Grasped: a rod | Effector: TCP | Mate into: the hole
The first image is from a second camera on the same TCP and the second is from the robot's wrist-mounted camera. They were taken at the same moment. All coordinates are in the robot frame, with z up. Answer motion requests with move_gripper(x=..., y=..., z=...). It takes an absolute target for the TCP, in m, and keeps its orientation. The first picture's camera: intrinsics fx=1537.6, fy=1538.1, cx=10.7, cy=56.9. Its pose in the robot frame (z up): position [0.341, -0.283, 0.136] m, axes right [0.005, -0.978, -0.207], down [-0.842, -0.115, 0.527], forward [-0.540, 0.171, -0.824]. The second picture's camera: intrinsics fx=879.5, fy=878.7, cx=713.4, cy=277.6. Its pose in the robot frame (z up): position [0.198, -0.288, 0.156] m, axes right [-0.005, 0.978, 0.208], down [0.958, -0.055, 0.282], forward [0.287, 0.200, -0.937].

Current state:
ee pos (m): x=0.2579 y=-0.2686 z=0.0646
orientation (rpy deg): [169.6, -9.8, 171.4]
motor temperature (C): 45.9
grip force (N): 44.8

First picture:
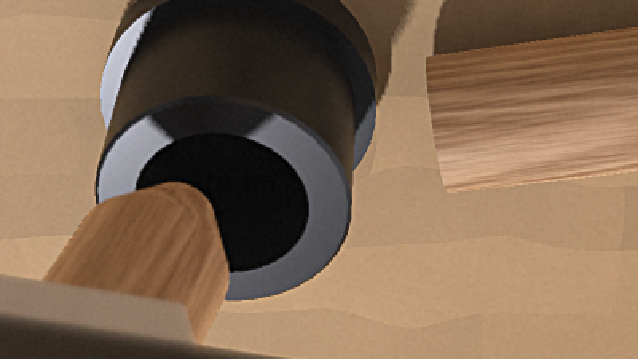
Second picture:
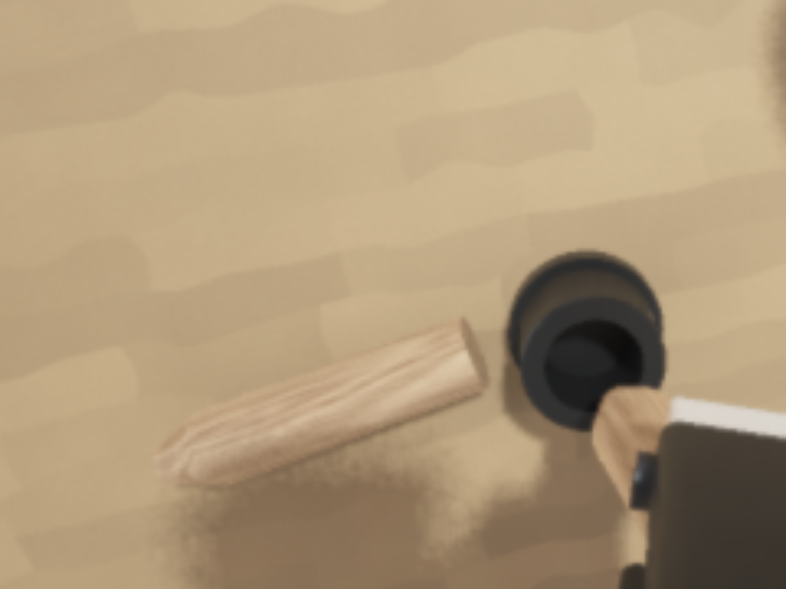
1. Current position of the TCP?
x=0.2579 y=-0.2686 z=0.0646
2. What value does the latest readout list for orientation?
[169.6, -9.8, 171.4]
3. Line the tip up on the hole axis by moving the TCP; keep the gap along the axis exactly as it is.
move_gripper(x=0.2539, y=-0.2718, z=0.0646)
